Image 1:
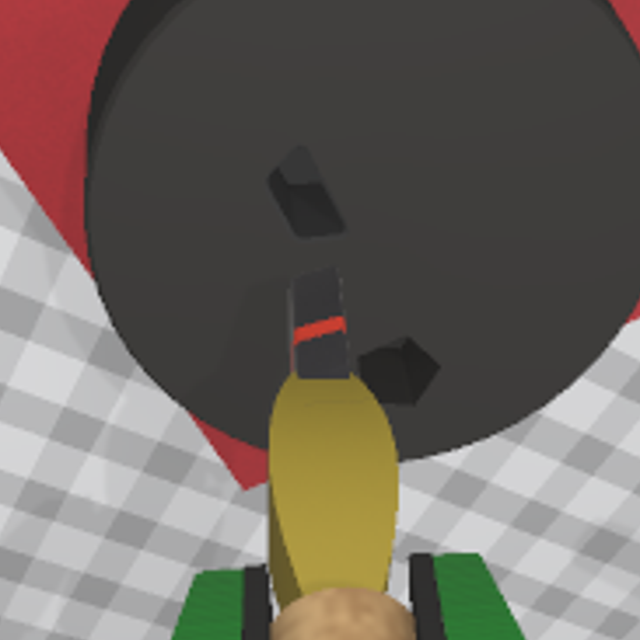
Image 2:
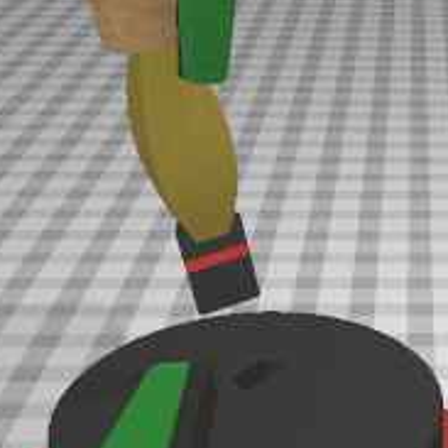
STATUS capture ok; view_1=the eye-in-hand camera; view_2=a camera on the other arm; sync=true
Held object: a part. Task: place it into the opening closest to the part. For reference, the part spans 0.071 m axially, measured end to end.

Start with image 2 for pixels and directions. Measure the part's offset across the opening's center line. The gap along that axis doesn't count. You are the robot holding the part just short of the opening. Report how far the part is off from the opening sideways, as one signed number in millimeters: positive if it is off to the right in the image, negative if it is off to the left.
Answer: -4.3 mm
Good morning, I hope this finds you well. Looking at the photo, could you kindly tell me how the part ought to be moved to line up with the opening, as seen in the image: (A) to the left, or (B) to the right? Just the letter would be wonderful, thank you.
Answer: B
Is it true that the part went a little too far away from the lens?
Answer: No
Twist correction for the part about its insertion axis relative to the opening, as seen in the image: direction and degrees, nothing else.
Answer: counterclockwise 28.0°
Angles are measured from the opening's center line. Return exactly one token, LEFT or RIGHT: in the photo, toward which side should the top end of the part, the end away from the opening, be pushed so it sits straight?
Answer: RIGHT
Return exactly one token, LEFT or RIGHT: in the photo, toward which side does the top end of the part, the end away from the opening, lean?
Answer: LEFT
